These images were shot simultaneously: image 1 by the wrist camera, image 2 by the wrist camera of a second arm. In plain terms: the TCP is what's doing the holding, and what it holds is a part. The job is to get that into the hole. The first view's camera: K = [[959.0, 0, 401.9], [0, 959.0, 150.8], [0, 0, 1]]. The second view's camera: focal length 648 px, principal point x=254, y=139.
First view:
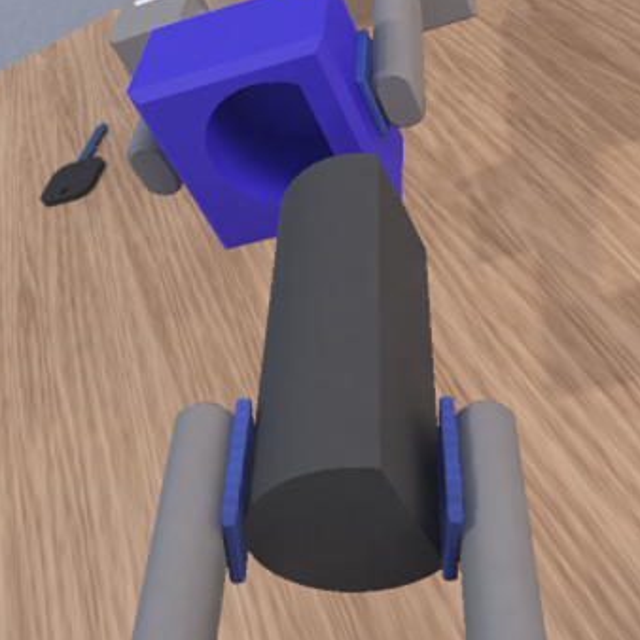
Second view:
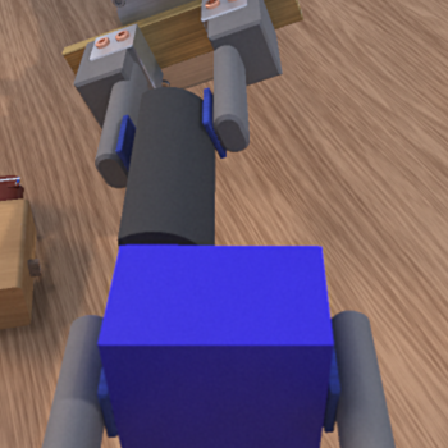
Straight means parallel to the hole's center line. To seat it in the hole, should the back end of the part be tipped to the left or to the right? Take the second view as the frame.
right

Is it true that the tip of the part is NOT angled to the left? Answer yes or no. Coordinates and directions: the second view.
yes

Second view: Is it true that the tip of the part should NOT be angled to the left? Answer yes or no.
no

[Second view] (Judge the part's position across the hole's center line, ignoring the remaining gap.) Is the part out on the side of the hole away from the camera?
Yes

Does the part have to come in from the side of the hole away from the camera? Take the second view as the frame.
Yes

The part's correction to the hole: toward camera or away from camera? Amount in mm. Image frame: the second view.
Toward camera, 10.2 mm.

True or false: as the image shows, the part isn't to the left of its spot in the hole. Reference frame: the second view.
False

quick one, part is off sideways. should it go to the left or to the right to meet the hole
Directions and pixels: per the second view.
to the right
